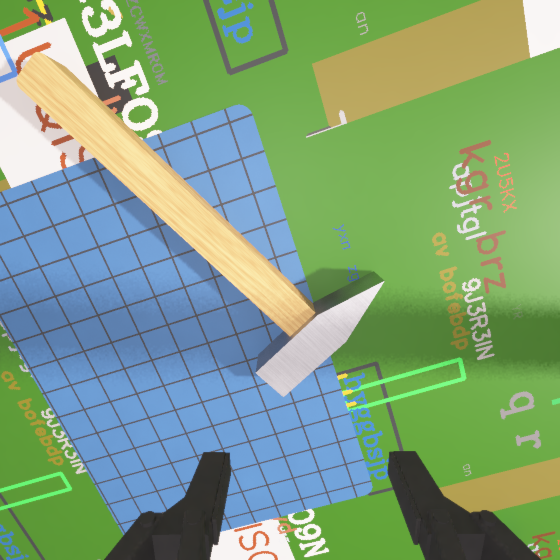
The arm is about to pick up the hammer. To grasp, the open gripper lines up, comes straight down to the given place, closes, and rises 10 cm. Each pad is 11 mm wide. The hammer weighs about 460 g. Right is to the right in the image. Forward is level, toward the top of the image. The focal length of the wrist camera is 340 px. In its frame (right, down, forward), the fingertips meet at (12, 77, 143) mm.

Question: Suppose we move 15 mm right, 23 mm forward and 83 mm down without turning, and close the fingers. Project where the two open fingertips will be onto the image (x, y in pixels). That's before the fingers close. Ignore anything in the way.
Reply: (271, 331) and (375, 331)

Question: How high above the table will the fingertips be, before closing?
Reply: 22 mm

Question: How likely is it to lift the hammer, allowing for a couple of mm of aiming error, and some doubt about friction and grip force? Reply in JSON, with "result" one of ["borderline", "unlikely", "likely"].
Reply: {"result": "likely"}
